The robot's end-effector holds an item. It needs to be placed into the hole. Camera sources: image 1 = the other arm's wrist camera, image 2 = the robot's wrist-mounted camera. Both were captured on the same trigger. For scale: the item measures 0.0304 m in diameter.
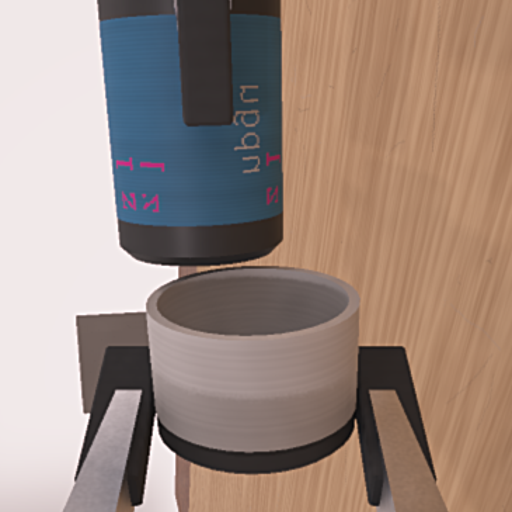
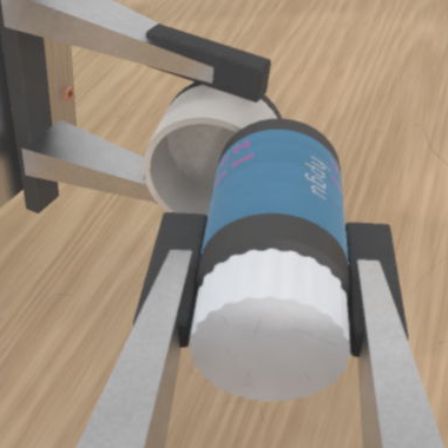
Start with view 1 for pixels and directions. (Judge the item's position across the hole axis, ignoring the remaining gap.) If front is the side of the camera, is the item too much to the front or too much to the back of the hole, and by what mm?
Too much to the back, 18 mm.

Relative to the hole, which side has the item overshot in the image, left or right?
Left

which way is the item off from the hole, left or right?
left

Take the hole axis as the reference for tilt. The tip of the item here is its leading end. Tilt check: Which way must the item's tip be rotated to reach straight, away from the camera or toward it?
The tip must be rotated 5° away from the camera.

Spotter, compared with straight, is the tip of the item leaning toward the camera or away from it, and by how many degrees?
Toward the camera, 5°
